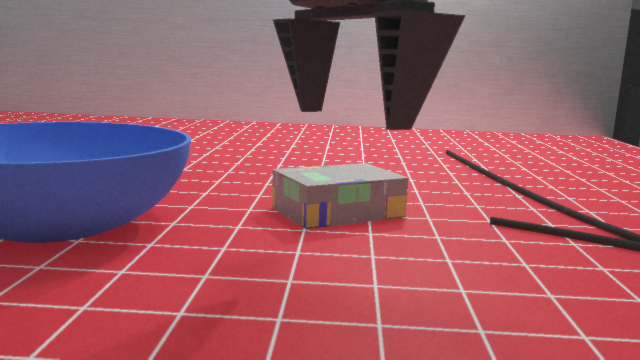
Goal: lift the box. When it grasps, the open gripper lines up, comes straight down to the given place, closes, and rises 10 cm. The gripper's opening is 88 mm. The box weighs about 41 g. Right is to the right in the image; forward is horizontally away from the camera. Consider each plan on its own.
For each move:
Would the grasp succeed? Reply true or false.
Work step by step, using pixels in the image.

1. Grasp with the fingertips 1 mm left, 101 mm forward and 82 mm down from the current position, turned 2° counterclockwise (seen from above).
Open fingertips: (308, 197) and (371, 224)
Their height above the table: 2 mm
Way in: clear.
The fingers overlap it by 29 mm from their tips.
Width at the pads: 62 mm
Once gripped, the pads press on it head-on.
Weight: about 41 g
Center of mass: (338, 193), 1 mm horizontally from the middle of where it's gripped
The pads can hold that.
Answer: true

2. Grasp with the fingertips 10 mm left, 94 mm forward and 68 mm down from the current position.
Open fingertips: (298, 181) and (358, 207)
Their height above the table: 16 mm
Way in: clear.
The fingers overlap it by 15 mm from their tips.
Width at the pads: 61 mm
Once gripped, the pads press on it head-on.
Weight: about 41 g
Center of mass: (338, 193), 11 mm horizontally from the middle of where it's gripped
The pads can hold that.
Answer: true

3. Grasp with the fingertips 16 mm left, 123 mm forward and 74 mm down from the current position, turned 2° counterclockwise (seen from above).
Open fingertips: (292, 181) and (349, 205)
Their height above the table: 10 mm
Way in: a finger hits the box at (358, 177).
Answer: false

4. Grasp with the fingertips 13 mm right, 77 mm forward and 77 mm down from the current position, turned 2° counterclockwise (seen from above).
Open fingertips: (324, 198) and (395, 228)
Their height above the table: 7 mm
Way in: a finger hits the box at (318, 170).
Answer: false
